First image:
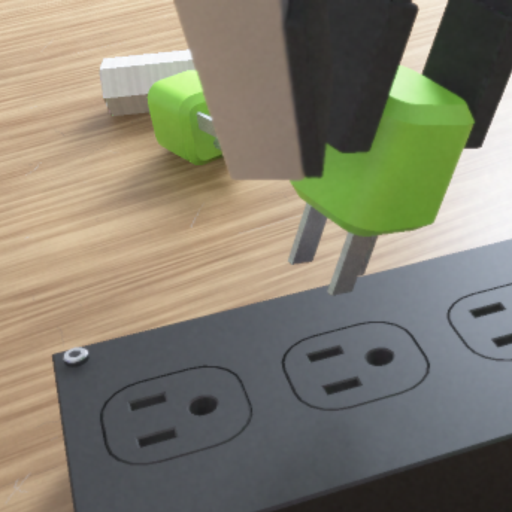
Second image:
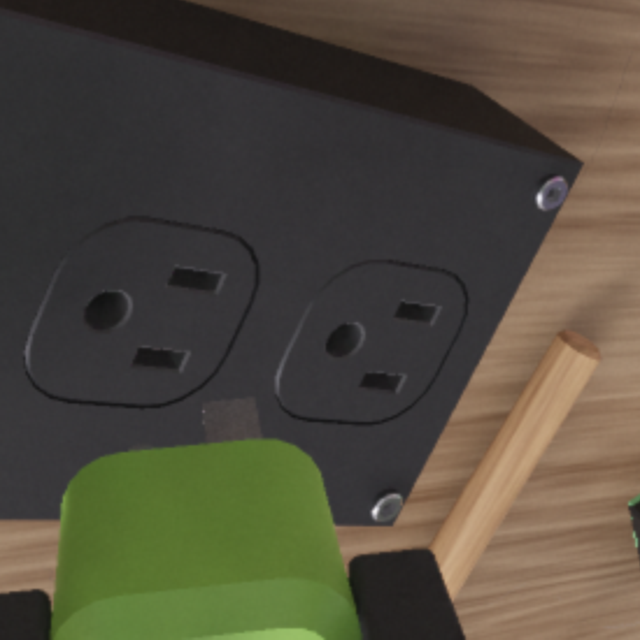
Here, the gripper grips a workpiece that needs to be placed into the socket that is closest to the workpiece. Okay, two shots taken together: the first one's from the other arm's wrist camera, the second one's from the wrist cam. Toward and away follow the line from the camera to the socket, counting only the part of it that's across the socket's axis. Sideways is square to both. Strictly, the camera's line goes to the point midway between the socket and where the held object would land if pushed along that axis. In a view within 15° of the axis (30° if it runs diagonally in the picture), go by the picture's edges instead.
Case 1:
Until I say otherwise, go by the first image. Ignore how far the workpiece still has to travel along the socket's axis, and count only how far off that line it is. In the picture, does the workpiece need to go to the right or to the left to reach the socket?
It needs to go to the right.
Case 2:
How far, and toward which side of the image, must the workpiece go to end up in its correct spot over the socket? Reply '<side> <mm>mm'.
right 2mm
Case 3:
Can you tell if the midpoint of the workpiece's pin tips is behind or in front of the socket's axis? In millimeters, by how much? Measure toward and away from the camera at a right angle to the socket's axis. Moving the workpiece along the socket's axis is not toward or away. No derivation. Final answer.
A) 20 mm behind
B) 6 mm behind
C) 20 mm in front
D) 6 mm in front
B
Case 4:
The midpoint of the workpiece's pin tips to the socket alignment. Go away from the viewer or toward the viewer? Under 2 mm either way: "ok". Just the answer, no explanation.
Toward
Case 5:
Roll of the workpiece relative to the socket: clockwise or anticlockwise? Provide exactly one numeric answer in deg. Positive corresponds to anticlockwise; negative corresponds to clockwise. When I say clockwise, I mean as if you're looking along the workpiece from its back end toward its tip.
26
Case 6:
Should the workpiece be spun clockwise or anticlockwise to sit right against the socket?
clockwise
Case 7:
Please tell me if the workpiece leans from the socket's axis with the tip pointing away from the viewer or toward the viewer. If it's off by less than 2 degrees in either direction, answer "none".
Toward
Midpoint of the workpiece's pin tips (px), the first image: (335, 274)
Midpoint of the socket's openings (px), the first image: (355, 363)
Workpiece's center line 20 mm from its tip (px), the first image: (364, 192)
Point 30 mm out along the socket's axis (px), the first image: (342, 248)
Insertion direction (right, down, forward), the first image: [0.06, 0.79, 0.61]
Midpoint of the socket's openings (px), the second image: (146, 316)
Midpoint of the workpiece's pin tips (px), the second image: (189, 454)
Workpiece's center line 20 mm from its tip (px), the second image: (198, 558)
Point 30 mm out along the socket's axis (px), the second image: (245, 464)
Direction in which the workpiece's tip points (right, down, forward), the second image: [-0.09, -0.27, 0.96]
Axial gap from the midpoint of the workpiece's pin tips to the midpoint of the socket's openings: 20 mm
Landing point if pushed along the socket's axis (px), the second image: (129, 358)
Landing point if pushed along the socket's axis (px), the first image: (344, 347)
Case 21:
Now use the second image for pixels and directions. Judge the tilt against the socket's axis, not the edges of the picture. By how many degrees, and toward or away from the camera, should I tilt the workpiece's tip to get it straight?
19 degrees, toward the camera.
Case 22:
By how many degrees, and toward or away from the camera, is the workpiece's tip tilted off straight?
19 degrees, away from the camera.
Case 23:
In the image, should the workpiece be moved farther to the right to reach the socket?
Yes
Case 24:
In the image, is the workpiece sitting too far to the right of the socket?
No
